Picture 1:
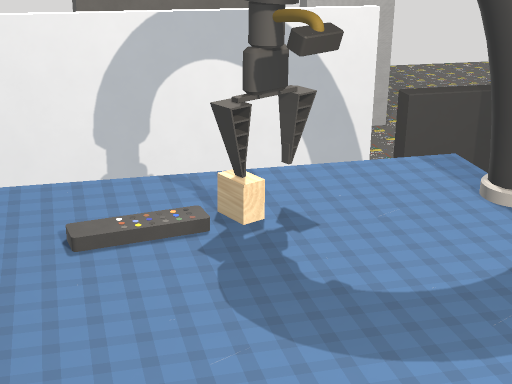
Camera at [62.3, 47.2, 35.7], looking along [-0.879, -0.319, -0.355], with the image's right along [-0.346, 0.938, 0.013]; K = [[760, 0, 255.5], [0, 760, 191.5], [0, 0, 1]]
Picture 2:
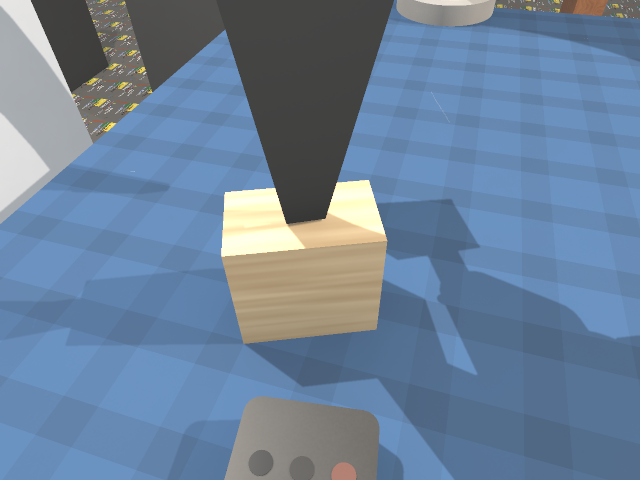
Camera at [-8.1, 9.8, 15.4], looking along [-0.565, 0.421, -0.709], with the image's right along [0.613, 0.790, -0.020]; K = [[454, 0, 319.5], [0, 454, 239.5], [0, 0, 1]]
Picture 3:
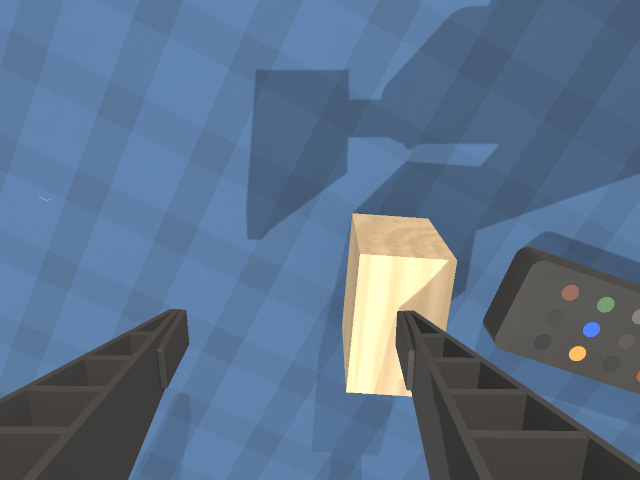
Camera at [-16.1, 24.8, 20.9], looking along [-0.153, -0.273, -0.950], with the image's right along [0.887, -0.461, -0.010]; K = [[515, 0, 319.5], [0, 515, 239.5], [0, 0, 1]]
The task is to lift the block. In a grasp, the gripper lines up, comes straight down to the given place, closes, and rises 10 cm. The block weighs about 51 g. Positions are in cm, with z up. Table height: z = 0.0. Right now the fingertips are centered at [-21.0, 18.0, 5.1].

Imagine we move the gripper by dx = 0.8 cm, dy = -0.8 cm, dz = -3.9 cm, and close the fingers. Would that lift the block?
No

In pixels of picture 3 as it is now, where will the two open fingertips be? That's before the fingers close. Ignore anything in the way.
[239, 290] and [410, 291]

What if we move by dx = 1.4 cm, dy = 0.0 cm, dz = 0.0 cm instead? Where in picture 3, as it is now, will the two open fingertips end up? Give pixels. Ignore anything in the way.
[223, 309] and [433, 311]
